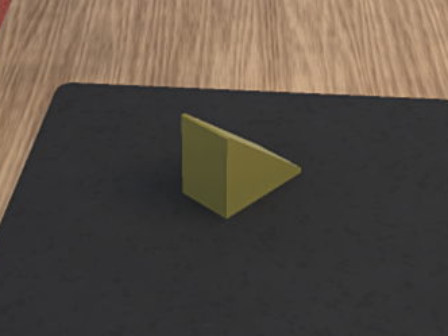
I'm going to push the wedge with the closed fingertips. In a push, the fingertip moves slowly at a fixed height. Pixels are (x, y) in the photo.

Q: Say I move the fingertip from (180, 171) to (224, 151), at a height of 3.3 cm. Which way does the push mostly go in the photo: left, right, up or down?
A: right

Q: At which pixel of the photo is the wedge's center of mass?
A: (231, 163)

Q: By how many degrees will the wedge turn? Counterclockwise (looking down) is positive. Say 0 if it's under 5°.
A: 9
